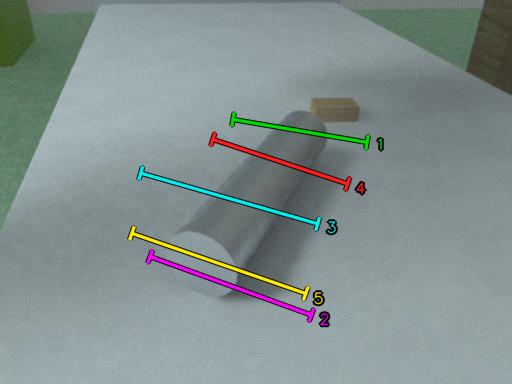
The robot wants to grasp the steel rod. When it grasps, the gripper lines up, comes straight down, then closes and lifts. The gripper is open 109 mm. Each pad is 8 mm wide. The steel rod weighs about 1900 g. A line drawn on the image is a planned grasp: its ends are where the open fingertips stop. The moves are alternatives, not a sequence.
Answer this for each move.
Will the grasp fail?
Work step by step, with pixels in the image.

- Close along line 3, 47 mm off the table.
Open fingertips: [140, 173] and [317, 223]
Way in: clear.
Between the pads: nothing. They close 5 mm short of it.
Answer: Yes

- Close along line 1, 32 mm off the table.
Open fingertips: [232, 119] and [367, 142]
Way in: clear.
The fingers overlap it by 9 mm from their tips.
They meet a corner or a slope.
That's too steep for friction to hold.
Answer: Yes
